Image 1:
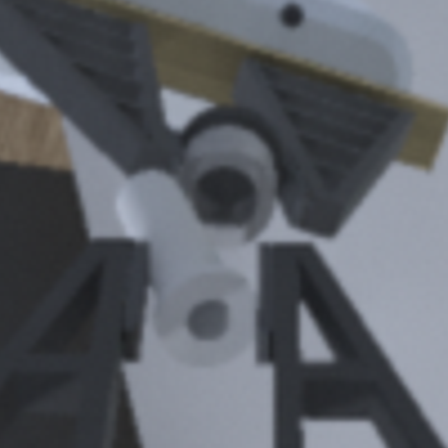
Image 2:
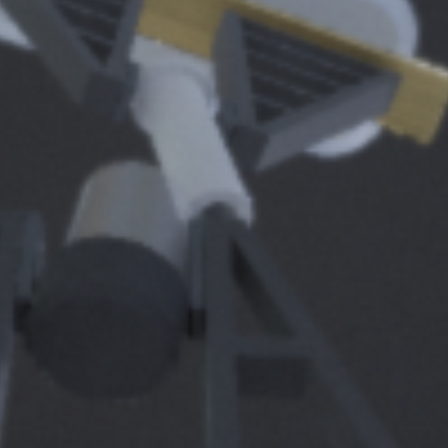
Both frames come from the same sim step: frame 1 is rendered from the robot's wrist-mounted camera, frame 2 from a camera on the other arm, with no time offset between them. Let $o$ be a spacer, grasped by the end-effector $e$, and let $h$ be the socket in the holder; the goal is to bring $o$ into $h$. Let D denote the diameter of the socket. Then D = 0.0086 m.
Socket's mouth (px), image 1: (224, 199)
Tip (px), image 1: (149, 201)
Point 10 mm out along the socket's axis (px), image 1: (222, 220)
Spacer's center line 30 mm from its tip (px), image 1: (206, 314)
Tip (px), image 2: (217, 219)
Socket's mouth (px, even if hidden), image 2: (136, 209)
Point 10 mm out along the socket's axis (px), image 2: (150, 160)
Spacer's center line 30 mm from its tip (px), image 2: (171, 98)
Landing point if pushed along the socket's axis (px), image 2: (214, 235)
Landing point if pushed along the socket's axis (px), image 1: (151, 195)
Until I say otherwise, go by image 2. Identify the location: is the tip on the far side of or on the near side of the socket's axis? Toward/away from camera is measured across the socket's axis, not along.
Far side
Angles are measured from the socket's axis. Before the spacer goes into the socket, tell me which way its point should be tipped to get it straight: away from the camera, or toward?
Away
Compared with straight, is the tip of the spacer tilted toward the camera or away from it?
The tip is tilted 6° toward the camera.
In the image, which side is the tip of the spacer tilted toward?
Right
